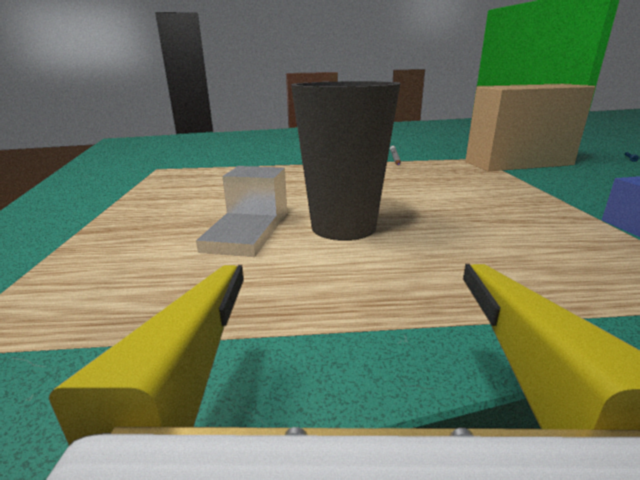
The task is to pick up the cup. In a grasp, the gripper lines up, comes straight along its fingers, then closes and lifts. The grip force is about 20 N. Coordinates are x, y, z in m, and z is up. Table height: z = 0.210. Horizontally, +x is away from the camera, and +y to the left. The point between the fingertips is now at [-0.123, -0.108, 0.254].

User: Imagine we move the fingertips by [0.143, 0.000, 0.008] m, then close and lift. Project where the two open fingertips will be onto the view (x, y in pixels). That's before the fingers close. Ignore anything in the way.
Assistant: [276, 167] and [398, 166]

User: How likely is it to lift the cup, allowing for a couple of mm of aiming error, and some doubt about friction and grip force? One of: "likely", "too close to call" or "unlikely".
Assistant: likely
